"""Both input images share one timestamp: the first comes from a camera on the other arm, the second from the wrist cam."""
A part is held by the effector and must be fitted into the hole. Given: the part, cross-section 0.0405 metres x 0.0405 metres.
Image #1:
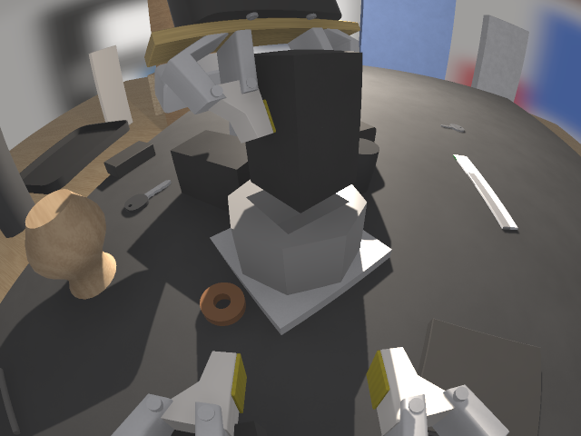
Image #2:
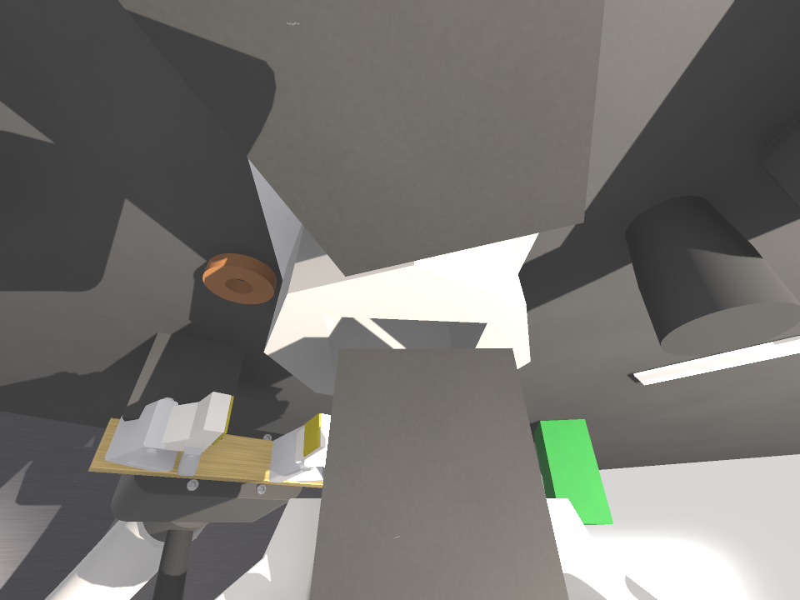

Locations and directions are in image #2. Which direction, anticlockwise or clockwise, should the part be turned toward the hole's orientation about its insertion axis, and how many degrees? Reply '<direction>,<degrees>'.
clockwise,4

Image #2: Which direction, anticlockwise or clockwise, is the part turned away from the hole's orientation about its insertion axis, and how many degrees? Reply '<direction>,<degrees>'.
anticlockwise,4

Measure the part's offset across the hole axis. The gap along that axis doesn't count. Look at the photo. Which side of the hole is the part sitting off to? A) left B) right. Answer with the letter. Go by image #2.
B
